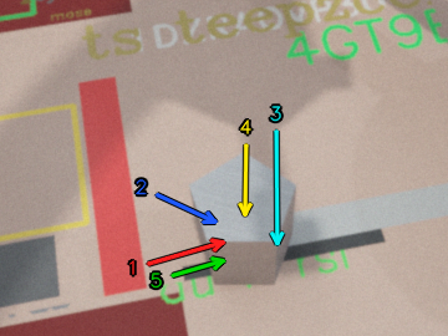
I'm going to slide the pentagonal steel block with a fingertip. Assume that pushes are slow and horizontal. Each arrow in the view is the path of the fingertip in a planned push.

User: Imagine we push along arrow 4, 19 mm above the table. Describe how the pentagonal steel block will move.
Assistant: It slides along with almost no turn.
